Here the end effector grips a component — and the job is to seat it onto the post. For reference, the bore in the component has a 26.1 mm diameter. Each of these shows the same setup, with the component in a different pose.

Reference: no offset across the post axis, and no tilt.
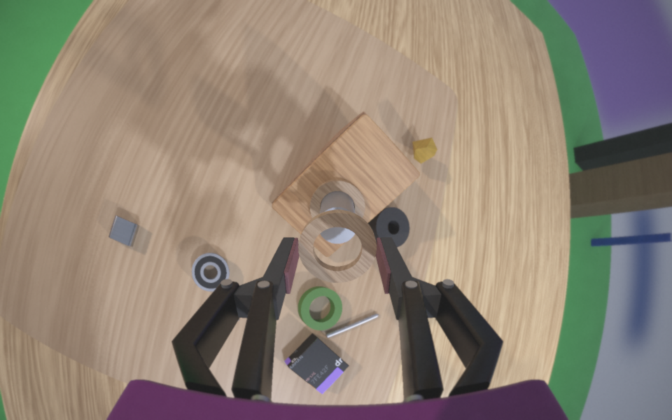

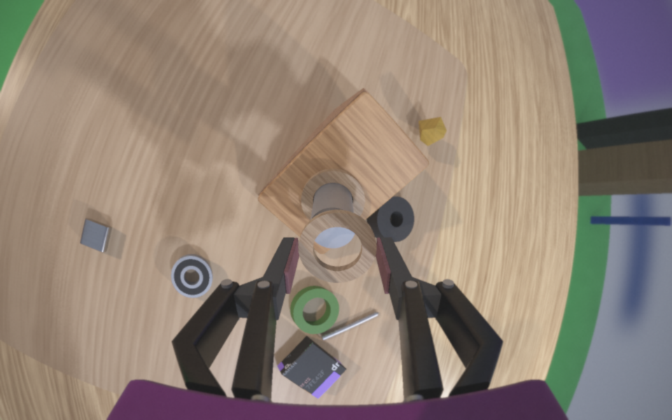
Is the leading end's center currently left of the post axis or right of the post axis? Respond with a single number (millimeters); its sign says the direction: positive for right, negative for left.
2.7

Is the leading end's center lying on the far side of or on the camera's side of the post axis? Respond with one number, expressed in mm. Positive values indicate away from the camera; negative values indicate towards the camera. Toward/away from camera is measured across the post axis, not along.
9.2

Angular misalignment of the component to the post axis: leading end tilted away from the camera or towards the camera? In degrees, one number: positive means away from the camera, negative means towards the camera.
6
